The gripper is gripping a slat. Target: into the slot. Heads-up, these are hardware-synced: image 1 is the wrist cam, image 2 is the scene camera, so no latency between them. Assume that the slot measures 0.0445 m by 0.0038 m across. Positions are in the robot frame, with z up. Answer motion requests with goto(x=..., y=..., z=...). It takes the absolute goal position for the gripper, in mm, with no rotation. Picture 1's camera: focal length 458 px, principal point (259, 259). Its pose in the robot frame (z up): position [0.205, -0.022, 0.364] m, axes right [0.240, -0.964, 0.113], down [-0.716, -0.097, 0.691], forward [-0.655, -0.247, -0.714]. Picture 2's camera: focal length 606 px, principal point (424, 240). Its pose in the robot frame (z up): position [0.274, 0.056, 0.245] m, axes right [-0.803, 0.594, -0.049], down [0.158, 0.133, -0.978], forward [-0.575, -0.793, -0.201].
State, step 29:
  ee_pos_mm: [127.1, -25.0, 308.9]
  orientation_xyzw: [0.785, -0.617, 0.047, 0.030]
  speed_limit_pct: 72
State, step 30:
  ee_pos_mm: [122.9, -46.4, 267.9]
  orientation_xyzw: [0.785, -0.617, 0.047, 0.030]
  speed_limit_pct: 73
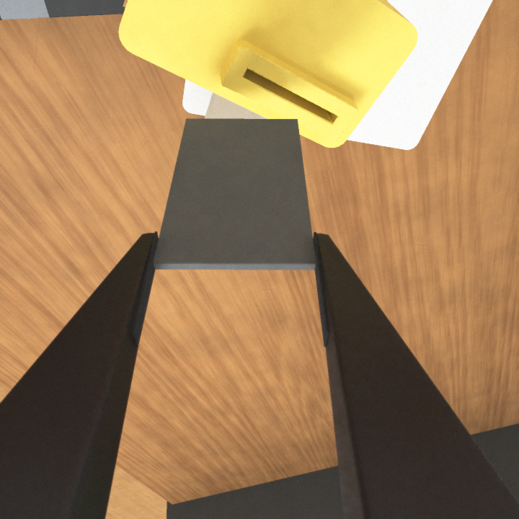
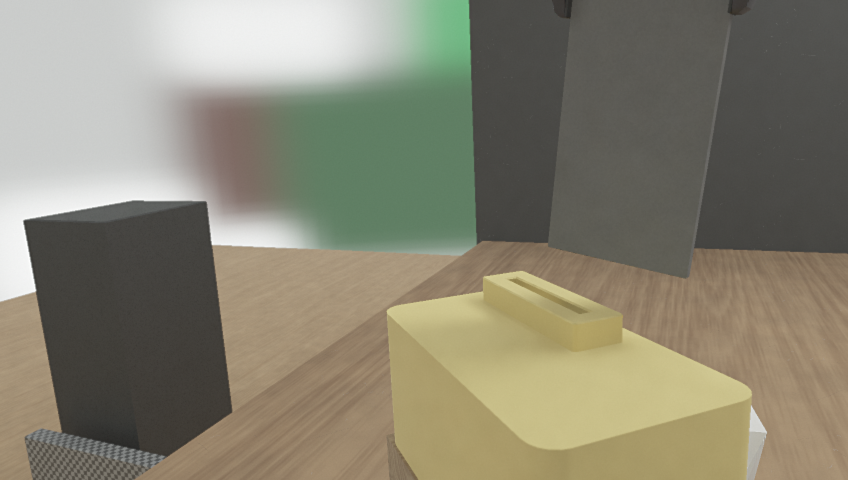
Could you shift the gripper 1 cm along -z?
goto(x=122.9, y=-46.4, z=257.9)

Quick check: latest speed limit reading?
73%

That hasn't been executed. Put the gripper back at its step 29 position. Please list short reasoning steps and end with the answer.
Now at [122.9, -46.4, 267.9]
Move by [4.2, 21.4, 41.0]
x: 122.9 + 4.2 = 127.1
y: -46.4 + 21.4 = -25.0
z: 267.9 + 41.0 = 308.9
Final answer: goto(x=127.1, y=-25.0, z=308.9)

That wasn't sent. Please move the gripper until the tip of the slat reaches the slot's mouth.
goto(x=130.7, y=-67.1, z=255.2)
